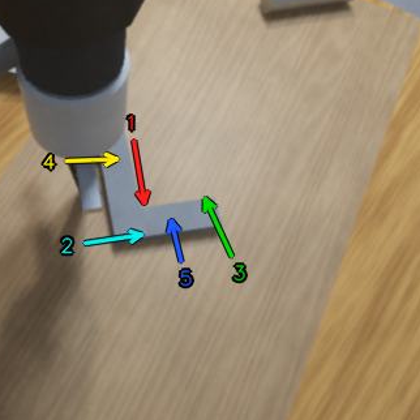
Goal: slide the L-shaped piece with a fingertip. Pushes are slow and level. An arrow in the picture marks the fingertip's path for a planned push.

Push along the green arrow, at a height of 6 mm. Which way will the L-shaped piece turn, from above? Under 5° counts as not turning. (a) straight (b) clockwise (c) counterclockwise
c
